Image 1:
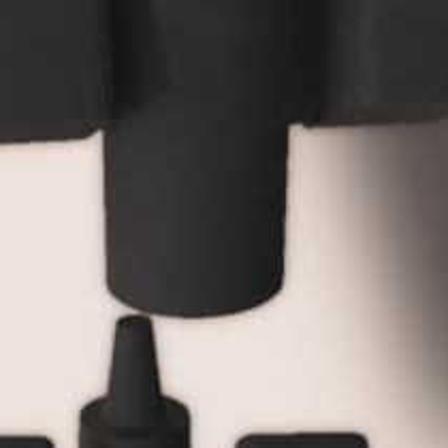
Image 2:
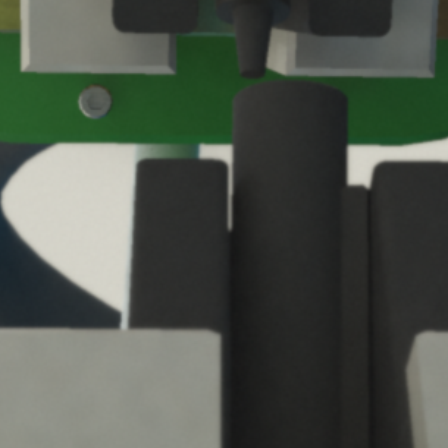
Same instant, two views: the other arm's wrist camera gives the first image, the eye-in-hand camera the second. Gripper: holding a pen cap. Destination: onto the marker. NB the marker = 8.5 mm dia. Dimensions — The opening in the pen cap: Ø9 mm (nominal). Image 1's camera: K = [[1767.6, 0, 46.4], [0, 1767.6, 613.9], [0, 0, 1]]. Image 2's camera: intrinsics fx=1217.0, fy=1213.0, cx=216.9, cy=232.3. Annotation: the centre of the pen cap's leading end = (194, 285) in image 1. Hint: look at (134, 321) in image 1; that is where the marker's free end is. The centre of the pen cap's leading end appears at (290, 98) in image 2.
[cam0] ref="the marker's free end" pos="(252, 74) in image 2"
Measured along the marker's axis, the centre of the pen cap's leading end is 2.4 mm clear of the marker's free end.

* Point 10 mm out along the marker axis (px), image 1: (133, 170)
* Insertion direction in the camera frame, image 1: [0.03, 0.84, 0.54]
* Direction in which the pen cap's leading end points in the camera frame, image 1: [0.04, 0.84, 0.54]
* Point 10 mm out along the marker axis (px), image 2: (251, 169)
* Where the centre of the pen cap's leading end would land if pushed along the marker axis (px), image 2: (290, 76)
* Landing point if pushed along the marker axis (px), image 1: (193, 319)
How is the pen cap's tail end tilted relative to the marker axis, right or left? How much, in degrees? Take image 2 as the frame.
1 degree left
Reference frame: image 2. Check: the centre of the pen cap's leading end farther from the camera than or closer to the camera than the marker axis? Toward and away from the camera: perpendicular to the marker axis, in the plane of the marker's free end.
Farther
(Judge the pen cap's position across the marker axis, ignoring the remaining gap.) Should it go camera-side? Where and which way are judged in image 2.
Yes.
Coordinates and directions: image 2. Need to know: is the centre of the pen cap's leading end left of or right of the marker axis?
Right
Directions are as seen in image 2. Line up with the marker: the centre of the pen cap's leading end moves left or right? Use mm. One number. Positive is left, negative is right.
4
